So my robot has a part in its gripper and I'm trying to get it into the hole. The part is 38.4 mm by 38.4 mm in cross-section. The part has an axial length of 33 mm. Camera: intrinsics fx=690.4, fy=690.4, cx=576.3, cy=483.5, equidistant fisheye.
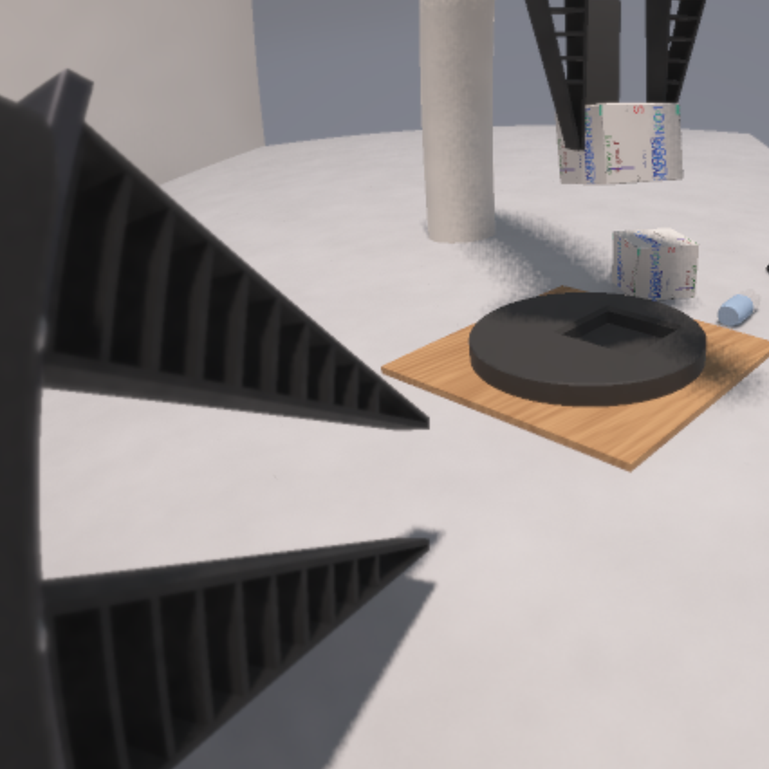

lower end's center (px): (620, 181)
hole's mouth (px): (619, 328)
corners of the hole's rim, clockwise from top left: (558, 331), (608, 307), (677, 326), (631, 353)
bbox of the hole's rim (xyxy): [558, 307, 677, 353]
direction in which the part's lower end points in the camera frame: [0.07, 0.88, 0.47]
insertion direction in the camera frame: [0.00, 0.82, 0.58]
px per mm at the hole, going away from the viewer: 0.8
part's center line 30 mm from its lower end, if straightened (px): (622, 114)
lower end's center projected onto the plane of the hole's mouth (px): (617, 327)
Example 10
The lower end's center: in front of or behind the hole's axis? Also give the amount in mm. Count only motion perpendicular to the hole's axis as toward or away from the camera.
Hard to tell from this view: somewhere between 5.0 mm in front and 5.0 mm behind. I'd look again from closer, or from another side.
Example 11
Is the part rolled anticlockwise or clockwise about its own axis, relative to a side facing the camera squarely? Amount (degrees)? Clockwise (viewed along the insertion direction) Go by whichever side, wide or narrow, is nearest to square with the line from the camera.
anticlockwise, 33.3 degrees
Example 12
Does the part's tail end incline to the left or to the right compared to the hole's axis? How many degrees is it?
left, 4.6 degrees
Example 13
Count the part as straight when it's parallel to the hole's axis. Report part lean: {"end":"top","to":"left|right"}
{"end":"top","to":"left"}
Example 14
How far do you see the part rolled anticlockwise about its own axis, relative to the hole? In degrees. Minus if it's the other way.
-23.0
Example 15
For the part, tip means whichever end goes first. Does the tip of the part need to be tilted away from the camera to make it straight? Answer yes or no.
yes
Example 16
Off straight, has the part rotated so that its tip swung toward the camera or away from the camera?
Toward the camera
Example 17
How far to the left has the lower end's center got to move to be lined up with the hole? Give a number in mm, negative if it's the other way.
-0.9
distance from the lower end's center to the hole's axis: 2.0 mm
